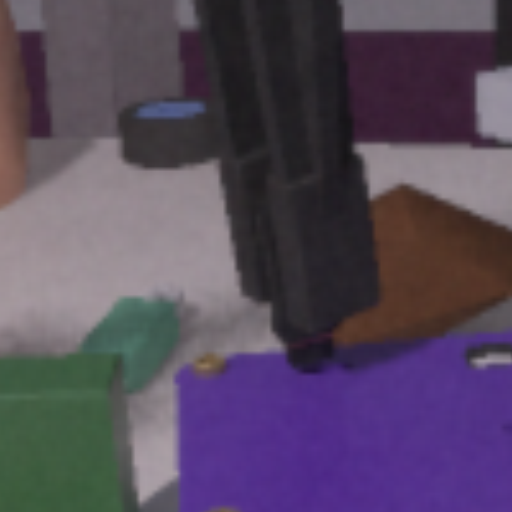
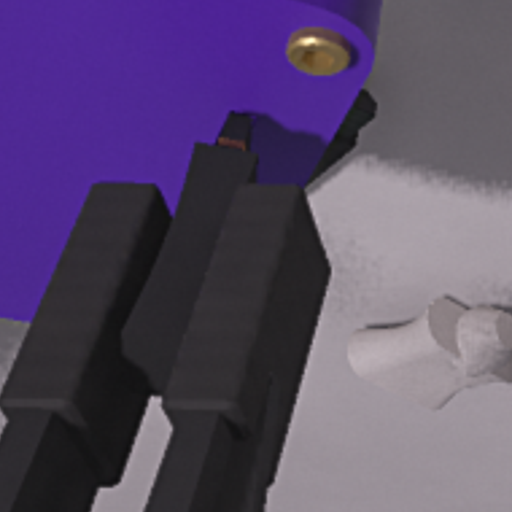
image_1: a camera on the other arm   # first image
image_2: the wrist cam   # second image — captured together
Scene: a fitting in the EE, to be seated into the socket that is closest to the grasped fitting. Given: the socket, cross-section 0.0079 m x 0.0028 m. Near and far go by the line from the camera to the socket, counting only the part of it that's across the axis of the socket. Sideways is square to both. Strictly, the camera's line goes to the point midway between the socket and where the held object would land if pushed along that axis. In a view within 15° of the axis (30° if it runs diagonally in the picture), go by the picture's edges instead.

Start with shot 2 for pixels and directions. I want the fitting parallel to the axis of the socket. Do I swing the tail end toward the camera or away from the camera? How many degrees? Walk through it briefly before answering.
If it were straight, the fitting would be seen about 57° from end-on
It's seen about 50° from end-on
Its tail end leans 57 - 50 = 7° toward the camera, so its tip points away from the camera
Final answer: away, 7°

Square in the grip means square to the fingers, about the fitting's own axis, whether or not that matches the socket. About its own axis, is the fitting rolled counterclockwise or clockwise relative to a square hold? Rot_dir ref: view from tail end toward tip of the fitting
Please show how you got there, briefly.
Across its tip, its midline runs from x=228, y=135 to x=251, y=140
Square in the fingers, that would run from x=228, y=138 to x=251, y=138
So it's rolled about 16° clockwise
Final answer: clockwise

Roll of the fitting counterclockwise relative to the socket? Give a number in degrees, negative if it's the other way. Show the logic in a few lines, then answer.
Across its tip, its midline runs from x=228, y=135 to x=251, y=140
Matched to the socket, that would run from x=228, y=134 to x=251, y=142
So it's rolled about 13° counterclockwise
Final answer: 13

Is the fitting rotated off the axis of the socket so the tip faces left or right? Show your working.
Tip at x=240, y=138
20 mm back along its center line: x=182, y=298
If it were straight, that would be at x=204, y=315
The difference has a component of 25.0 px left
At about 11.61 px/mm, that's 25.0 / 11.61 = 2.2 mm
Its tail end leans asin(2.2 / 20) = 6° that way, so its tip points right
Final answer: right

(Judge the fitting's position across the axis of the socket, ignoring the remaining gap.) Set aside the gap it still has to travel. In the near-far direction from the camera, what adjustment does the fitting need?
Move it farther from the camera.

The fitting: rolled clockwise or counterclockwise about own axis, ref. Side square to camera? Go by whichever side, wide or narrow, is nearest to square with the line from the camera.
counterclockwise
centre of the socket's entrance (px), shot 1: x=325, y=369
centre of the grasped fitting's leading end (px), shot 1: x=311, y=359
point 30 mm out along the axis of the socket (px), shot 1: x=316, y=186
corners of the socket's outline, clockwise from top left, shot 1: x=299, y=367, x=349, y=363, x=351, y=370, x=300, y=375
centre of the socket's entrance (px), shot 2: x=234, y=133
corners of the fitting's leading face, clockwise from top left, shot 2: x=229, y=111, x=253, y=116, x=250, y=164, x=227, y=159
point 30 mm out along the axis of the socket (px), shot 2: x=179, y=406
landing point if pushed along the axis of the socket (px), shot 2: x=242, y=124
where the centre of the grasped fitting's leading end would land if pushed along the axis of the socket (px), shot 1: x=311, y=369
